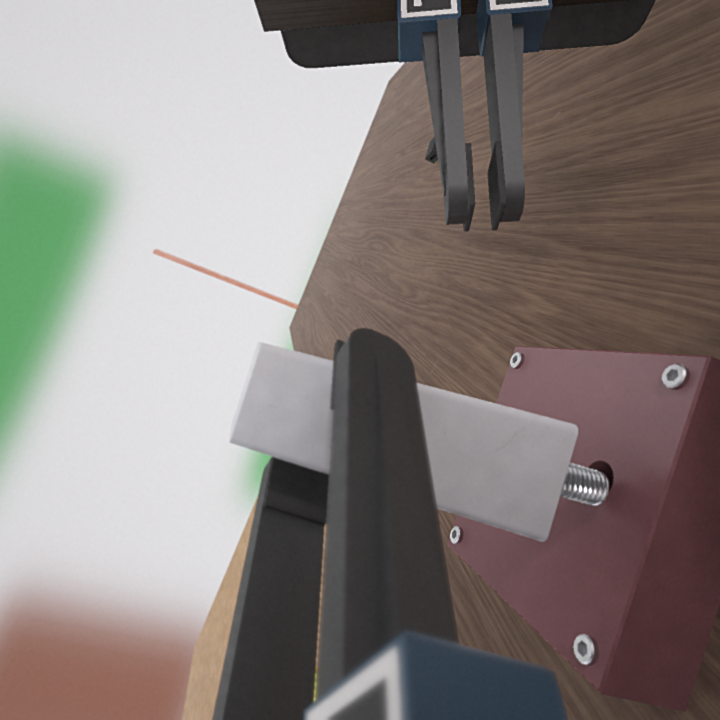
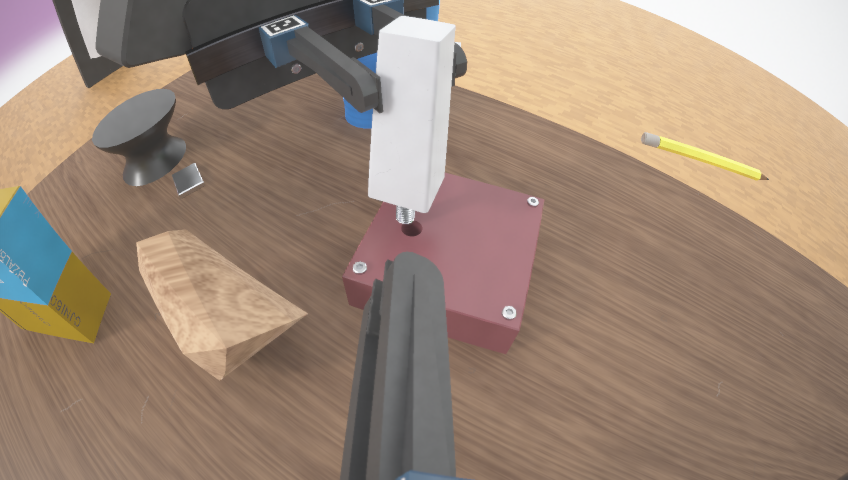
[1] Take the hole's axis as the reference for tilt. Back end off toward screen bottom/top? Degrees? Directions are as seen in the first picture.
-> Toward screen bottom, 2.7°
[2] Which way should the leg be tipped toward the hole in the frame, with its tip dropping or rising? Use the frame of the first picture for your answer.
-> dropping
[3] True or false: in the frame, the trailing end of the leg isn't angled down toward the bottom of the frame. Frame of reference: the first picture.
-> False
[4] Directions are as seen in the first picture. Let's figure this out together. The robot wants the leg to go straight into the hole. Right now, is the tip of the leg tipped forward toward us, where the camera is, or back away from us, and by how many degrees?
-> Forward toward us, 1.8 degrees.
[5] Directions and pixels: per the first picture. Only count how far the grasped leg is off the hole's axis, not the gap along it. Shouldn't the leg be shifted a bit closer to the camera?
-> No
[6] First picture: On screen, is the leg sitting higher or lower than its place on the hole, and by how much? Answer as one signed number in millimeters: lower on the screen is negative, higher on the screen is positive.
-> -2 mm
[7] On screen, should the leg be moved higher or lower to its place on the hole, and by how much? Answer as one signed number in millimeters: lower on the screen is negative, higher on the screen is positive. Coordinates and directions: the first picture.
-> +2 mm
